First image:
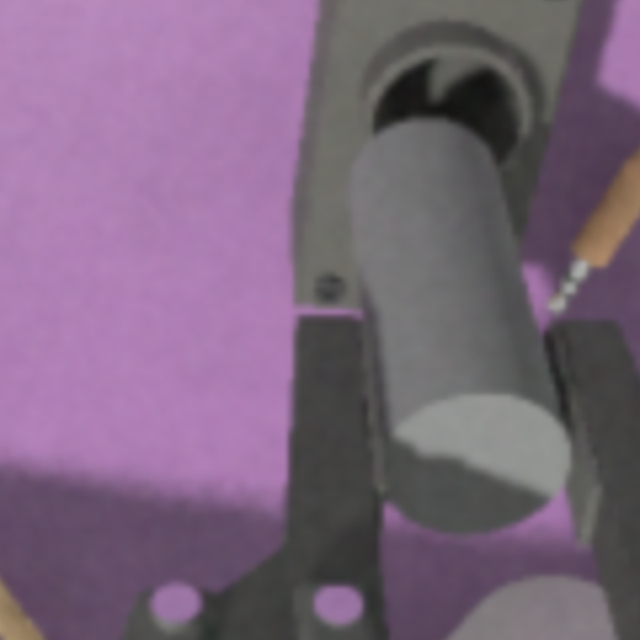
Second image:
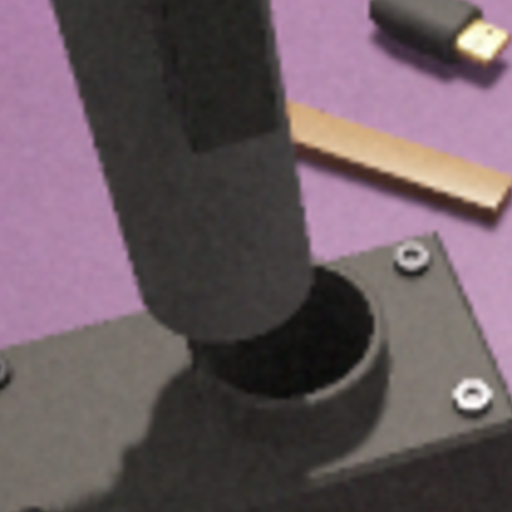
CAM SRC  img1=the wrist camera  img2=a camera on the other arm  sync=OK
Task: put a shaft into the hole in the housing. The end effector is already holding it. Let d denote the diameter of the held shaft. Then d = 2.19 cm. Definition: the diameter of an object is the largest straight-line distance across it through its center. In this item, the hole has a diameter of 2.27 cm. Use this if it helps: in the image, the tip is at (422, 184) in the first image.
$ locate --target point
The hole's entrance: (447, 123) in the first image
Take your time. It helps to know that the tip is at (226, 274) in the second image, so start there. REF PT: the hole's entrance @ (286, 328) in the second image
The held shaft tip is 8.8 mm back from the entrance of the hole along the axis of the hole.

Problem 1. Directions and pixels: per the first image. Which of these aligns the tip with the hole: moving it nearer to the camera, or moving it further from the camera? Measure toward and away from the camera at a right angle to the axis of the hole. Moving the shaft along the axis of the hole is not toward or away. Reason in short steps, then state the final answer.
The first image: tip at (422, 184), hole at (447, 123)
The second image: tip at (226, 274), hole at (286, 328)
Let g be the gap along the axis, d the offset away from the first image's camera, and s the offset to the right in the first image
s ≈ -5.3 mm
In the first image it looks 7.8 mm out along the axis: 0.5 g + 0.86 d + 0.02 s = 7.8
In the second image it looks 7.9 mm out along the axis: 0.65 g - 0.35 d - 0.68 s = 7.9
Solving: g = 8.8 mm, d = 4.1 mm
Answer: Nearer
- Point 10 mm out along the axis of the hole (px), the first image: (454, 158)
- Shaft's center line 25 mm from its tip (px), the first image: (440, 283)
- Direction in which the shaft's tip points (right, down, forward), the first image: [-0.04, -0.61, 0.79]
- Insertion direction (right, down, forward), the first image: [-0.04, -0.61, 0.79]
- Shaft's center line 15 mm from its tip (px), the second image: (206, 188)
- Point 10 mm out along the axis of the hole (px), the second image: (276, 276)
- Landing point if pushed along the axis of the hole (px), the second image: (236, 319)
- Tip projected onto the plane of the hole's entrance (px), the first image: (417, 153)

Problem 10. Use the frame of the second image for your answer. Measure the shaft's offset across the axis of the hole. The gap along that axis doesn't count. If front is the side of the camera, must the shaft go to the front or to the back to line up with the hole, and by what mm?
To the front, 3.0 mm.

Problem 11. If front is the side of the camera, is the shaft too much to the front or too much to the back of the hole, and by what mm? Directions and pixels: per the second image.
Too much to the back, 3.0 mm.

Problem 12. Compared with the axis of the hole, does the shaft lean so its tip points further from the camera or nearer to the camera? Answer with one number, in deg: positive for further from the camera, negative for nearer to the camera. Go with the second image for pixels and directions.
0

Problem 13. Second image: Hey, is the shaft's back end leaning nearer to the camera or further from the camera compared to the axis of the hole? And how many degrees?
0°
